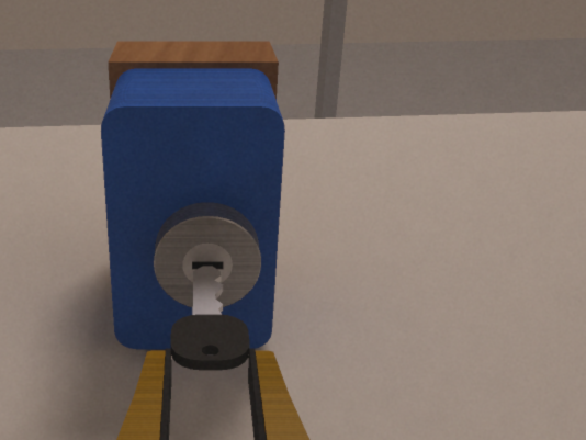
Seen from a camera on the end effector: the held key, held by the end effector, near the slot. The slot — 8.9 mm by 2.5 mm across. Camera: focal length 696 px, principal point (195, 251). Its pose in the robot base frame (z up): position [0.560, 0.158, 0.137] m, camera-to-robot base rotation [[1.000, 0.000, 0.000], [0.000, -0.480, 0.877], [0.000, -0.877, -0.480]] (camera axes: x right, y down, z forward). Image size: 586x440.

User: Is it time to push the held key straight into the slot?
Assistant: Yes. It's lined up and straight, so slide it straight in.
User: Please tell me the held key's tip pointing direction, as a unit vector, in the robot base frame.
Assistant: [0.00, 1.00, 0.00]
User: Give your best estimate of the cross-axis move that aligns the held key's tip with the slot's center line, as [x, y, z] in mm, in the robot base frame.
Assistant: [0.0, 0.0, 0.1]
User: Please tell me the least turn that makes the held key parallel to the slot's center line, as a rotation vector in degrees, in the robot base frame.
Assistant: [0, 0, 0]
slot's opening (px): (207, 265)
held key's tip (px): (207, 268)
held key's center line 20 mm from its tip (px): (208, 307)
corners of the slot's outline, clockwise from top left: (191, 261), (223, 261), (223, 269), (191, 269)
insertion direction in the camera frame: [0.00, -0.48, 0.88]
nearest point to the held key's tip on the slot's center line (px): (207, 268)
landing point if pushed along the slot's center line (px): (207, 265)
